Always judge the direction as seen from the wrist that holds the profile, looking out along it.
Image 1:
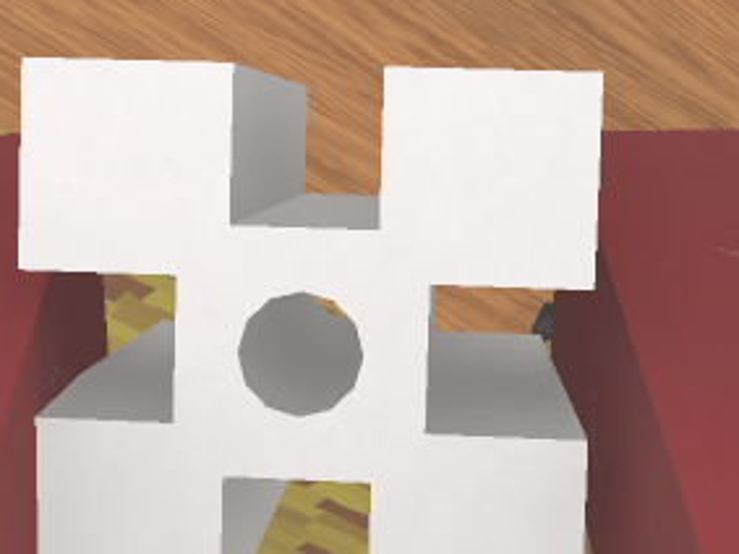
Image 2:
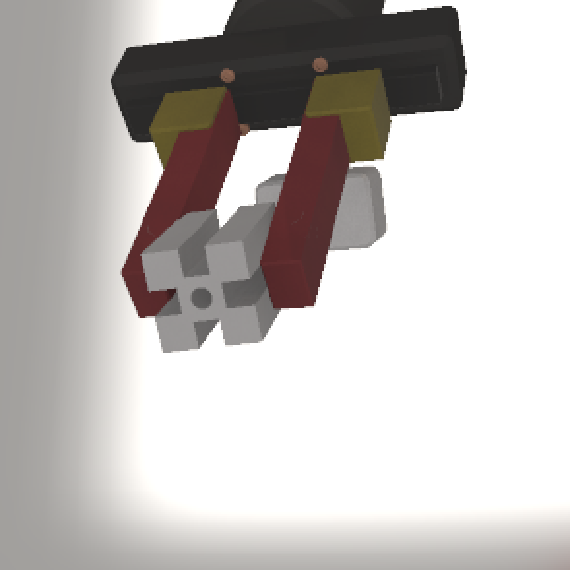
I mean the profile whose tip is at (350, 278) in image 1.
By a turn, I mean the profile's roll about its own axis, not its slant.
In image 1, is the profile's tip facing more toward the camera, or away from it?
away

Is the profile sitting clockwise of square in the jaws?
yes
